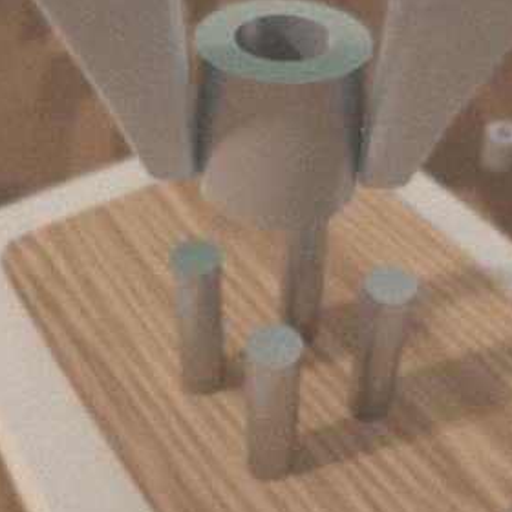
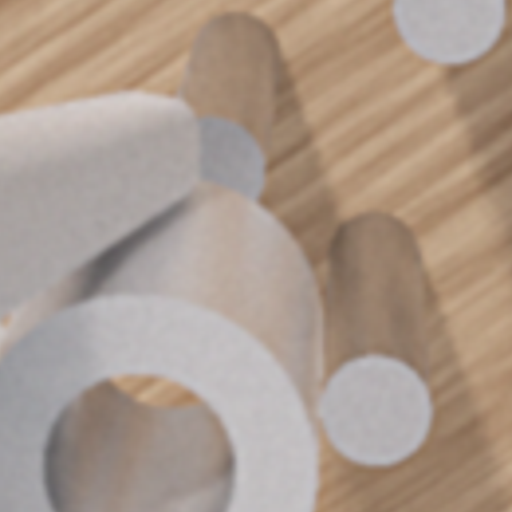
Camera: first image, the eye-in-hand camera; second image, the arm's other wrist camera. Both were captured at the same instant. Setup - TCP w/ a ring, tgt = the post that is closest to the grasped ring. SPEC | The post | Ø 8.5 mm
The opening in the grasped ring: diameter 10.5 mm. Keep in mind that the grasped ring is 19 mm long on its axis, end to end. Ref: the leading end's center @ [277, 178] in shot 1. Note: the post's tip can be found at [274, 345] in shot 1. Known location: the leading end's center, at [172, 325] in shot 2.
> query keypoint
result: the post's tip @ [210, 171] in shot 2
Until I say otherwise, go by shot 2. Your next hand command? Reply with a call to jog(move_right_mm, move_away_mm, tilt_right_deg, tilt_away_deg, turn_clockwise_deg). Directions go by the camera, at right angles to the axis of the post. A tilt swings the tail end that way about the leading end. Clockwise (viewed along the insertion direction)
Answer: jog(0.1, 0.5, 0, 0, 0)

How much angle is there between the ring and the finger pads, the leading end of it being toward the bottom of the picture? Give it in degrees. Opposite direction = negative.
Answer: 0
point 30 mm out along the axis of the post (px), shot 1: [280, 185]
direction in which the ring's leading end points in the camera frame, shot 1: [-0.05, 0.77, 0.64]
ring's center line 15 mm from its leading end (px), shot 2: [147, 434]
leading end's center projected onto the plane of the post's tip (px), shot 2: [210, 165]
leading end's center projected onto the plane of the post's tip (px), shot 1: [271, 345]
